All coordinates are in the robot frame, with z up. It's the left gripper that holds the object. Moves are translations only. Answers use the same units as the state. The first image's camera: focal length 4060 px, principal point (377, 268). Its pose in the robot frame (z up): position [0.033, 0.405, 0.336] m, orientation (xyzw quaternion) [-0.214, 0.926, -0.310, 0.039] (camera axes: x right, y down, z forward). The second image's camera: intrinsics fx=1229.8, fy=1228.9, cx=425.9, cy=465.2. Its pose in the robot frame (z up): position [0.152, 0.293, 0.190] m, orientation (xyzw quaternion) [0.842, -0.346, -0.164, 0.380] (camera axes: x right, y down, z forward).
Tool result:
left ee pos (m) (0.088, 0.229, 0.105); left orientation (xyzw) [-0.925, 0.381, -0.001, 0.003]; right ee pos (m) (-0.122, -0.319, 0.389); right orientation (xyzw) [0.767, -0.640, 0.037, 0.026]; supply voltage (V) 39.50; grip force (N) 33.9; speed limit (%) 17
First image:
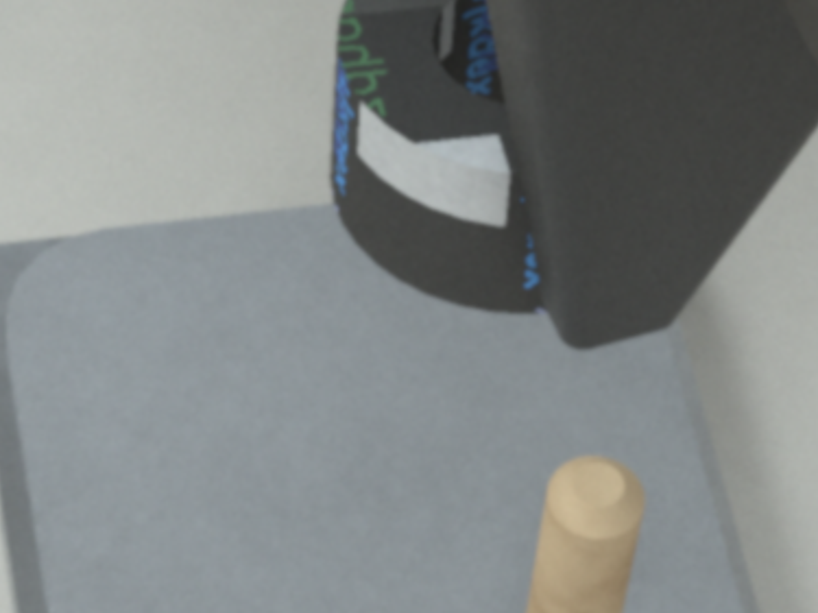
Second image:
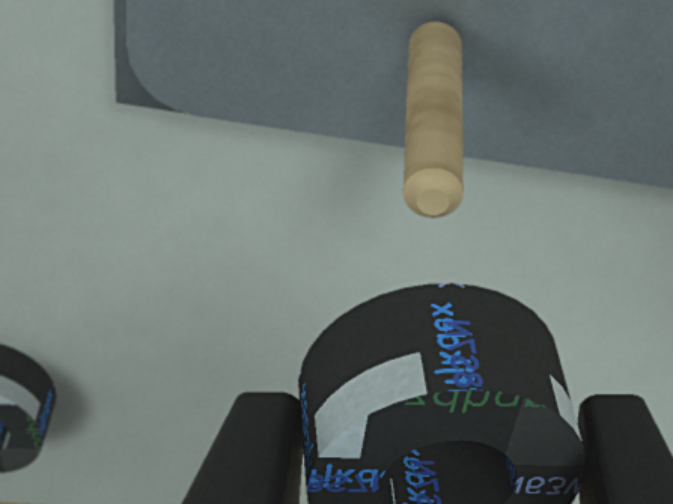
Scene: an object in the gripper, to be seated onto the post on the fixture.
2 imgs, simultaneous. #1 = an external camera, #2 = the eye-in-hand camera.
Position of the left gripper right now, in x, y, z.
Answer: (0.088, 0.229, 0.105)
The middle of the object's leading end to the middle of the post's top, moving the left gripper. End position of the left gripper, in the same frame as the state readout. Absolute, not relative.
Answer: (0.080, 0.220, 0.059)
